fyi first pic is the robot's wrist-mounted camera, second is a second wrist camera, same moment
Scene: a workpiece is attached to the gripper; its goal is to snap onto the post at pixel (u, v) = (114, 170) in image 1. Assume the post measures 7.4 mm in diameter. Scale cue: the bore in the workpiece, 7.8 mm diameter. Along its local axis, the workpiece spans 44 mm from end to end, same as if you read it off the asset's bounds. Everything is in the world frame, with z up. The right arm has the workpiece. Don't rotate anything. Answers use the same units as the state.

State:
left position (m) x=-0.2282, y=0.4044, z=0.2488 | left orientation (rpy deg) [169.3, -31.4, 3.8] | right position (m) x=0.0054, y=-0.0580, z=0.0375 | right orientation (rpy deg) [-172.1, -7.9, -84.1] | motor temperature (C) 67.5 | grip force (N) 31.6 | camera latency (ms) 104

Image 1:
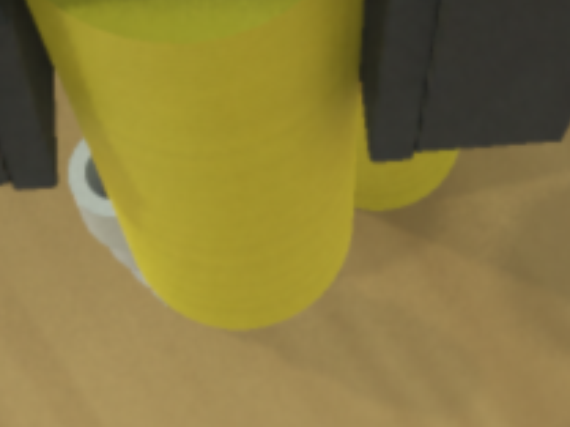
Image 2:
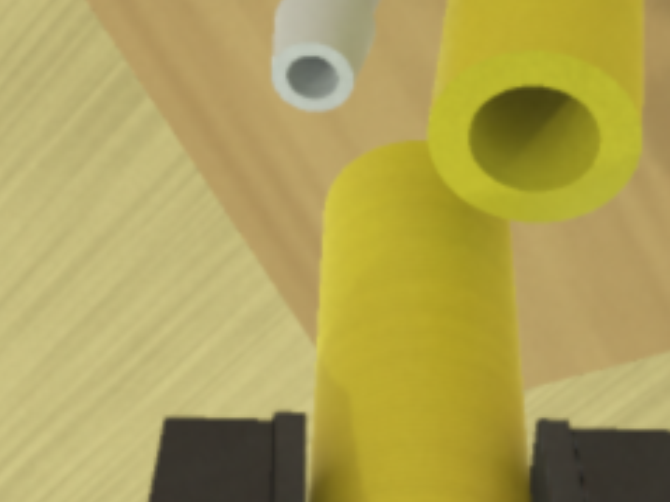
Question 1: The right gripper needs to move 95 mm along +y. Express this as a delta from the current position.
x=0.0000, y=0.0950, z=0.0000
